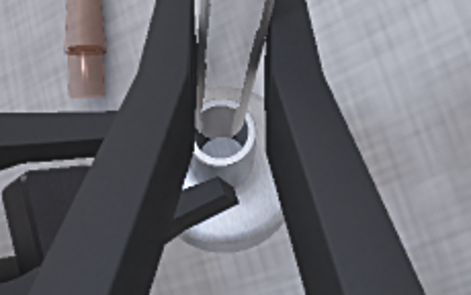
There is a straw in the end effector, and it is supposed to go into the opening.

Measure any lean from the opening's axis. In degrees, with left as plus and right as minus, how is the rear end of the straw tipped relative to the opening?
-4°
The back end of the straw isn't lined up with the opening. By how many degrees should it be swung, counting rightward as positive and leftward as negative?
-4°
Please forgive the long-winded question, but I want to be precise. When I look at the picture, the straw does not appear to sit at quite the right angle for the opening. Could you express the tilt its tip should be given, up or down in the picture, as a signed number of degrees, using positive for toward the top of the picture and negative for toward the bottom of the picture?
+5°
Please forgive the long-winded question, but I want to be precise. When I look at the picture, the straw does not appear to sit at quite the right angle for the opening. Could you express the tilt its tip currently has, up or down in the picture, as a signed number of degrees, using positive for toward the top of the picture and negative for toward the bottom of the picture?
-5°
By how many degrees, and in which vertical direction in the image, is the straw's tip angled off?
5° down
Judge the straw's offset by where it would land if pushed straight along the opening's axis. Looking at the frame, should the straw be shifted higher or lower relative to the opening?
Higher
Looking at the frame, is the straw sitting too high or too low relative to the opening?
Too low
